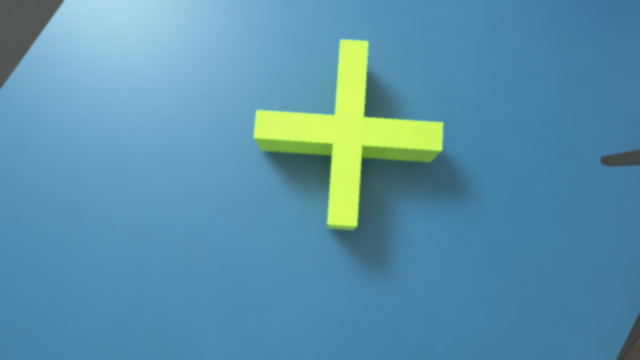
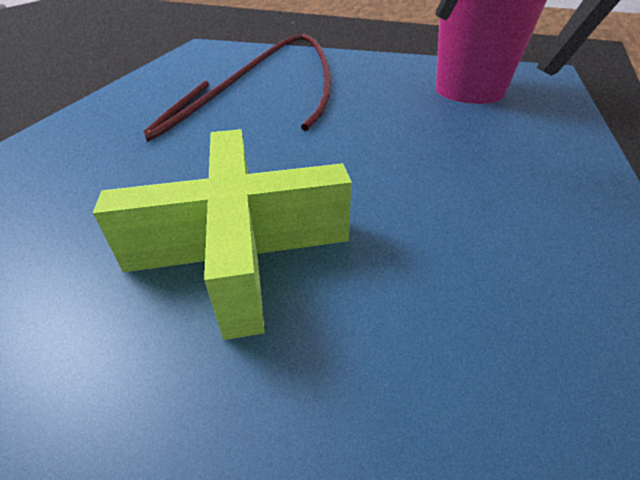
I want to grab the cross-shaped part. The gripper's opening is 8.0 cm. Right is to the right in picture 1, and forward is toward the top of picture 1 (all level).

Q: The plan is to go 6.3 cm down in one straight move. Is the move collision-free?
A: Yes
